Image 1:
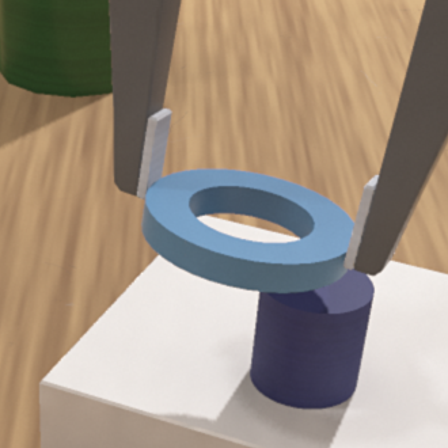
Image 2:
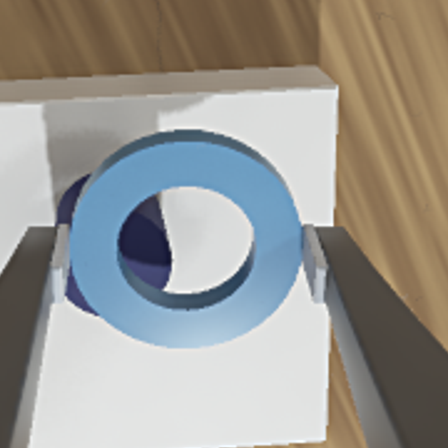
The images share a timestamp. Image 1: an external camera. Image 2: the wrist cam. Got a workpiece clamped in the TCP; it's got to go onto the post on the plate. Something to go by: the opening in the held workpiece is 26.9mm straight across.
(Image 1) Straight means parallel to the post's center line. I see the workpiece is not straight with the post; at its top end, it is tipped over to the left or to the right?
It is tipped to the right.

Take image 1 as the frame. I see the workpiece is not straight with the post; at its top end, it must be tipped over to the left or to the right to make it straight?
It must be tipped to the left.

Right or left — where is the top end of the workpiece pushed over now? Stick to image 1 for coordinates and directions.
It is pushed over to the right.

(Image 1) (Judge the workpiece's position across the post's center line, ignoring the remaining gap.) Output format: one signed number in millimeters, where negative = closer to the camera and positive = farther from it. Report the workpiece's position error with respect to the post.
-6.4

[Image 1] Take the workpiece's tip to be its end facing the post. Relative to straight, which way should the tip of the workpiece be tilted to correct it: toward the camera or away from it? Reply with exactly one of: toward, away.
away

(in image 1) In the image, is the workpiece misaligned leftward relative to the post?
Yes
